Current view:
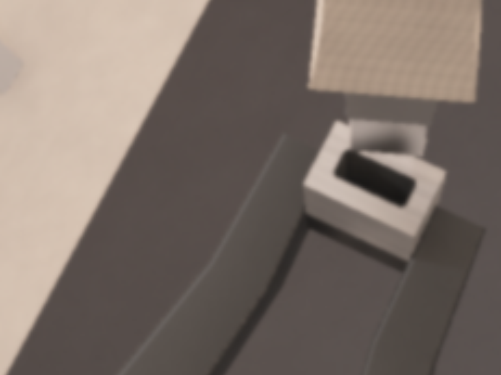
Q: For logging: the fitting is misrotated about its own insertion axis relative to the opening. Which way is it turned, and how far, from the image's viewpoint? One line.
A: counterclockwise 21 degrees

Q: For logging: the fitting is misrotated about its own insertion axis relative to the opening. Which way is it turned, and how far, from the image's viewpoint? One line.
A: counterclockwise 21 degrees

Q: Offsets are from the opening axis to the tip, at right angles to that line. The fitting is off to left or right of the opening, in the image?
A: Right

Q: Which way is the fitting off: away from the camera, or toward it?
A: away

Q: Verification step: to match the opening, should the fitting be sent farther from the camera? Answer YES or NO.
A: NO

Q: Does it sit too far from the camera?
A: Yes.
